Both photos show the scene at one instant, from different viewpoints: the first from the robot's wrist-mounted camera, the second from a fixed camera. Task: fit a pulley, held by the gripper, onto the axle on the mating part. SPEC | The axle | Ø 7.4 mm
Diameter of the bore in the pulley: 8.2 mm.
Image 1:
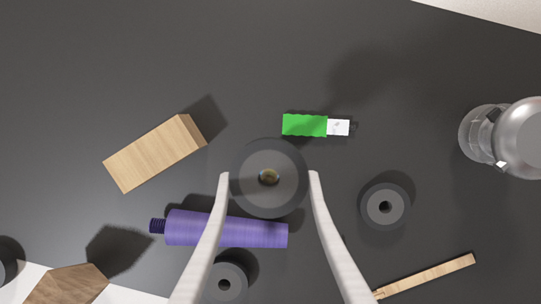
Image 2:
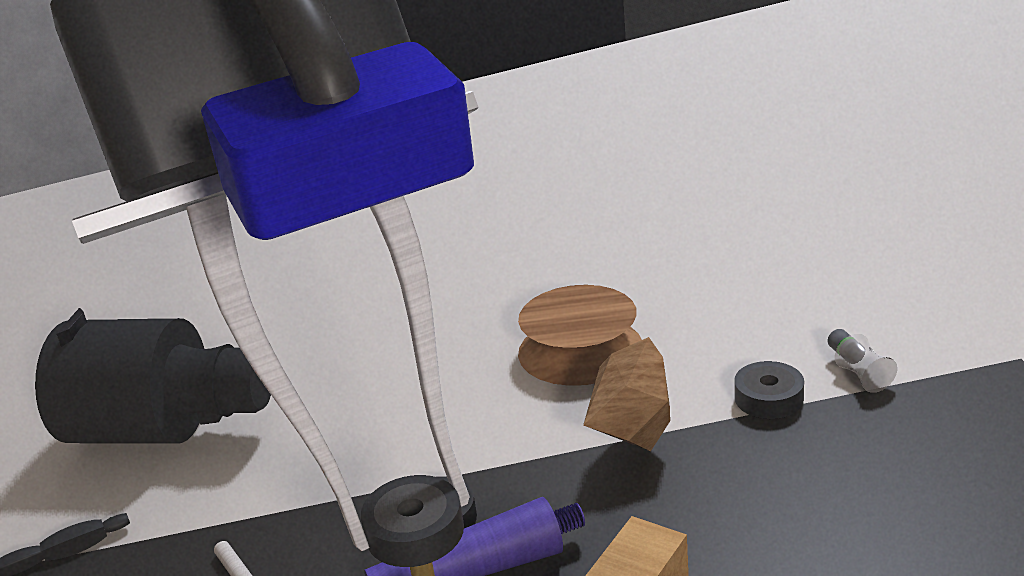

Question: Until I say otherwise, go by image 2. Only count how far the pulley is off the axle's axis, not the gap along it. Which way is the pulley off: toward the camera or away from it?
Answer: Toward the camera, 4 mm.

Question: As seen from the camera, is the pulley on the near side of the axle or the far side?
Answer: near

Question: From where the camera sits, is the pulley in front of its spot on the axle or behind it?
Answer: in front
